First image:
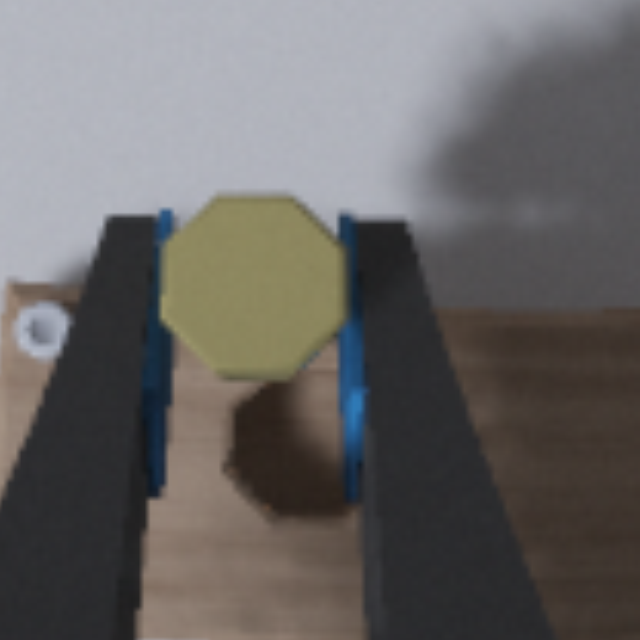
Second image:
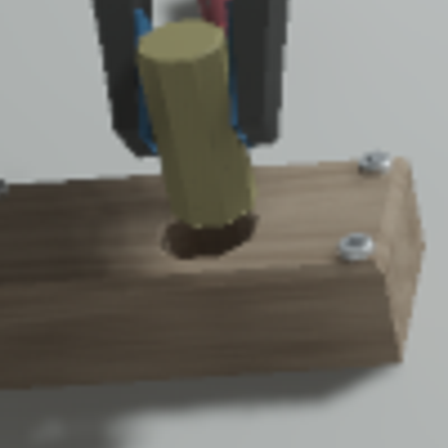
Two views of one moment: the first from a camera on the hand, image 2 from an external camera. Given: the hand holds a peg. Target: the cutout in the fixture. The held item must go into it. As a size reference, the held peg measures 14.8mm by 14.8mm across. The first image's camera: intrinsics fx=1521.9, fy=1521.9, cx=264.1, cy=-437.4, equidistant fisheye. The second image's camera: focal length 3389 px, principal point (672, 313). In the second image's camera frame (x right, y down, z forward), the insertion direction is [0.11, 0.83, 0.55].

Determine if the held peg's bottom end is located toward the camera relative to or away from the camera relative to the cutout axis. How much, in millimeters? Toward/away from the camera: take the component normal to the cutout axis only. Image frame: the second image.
Toward, 15.1 mm
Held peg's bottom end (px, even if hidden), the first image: (257, 311)
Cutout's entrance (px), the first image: (312, 444)
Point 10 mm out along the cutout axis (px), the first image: (314, 446)
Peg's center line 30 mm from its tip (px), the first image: (255, 287)
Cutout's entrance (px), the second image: (206, 230)
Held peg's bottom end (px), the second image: (215, 205)
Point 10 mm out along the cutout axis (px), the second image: (196, 184)
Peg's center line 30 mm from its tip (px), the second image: (183, 60)
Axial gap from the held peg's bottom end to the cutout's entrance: 13.6 mm
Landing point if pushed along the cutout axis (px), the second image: (229, 269)
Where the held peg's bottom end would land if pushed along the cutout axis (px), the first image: (258, 319)

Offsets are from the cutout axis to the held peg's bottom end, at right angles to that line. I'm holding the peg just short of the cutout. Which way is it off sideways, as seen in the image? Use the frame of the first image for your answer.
Left.

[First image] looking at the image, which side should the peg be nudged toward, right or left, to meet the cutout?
right
